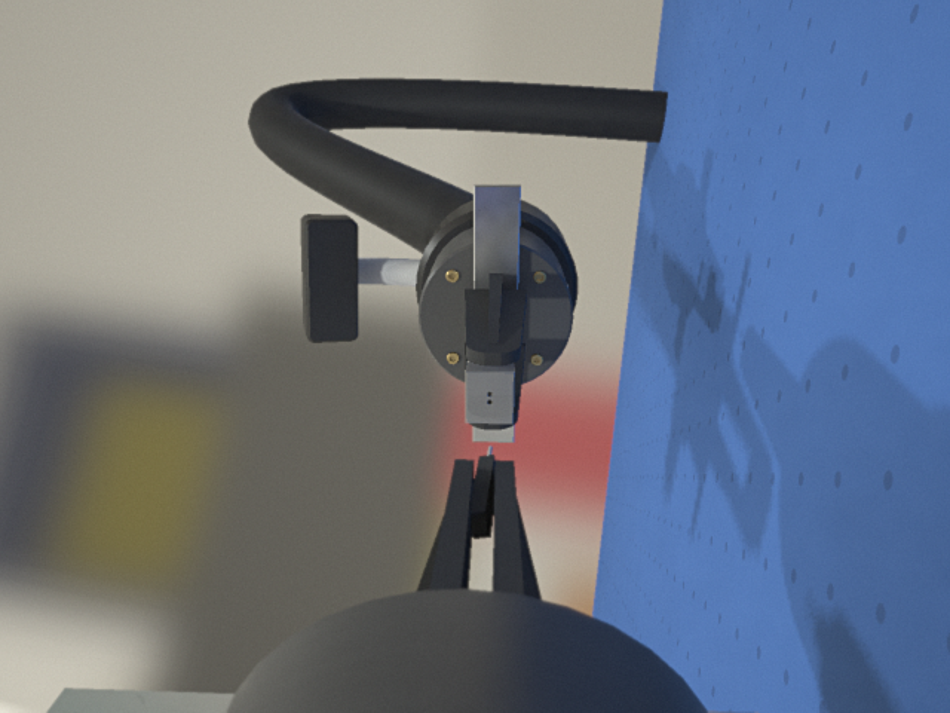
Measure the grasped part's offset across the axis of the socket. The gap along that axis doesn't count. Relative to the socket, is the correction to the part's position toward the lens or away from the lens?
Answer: Away from the lens
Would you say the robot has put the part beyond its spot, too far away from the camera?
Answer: No
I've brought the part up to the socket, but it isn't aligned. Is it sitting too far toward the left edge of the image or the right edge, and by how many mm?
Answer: The right edge, 1.1 mm
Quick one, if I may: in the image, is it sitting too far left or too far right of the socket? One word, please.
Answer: right
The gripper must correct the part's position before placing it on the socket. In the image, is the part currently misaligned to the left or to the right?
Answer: To the right
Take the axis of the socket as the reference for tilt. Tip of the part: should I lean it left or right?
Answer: Left.
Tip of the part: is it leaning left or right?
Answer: Right.
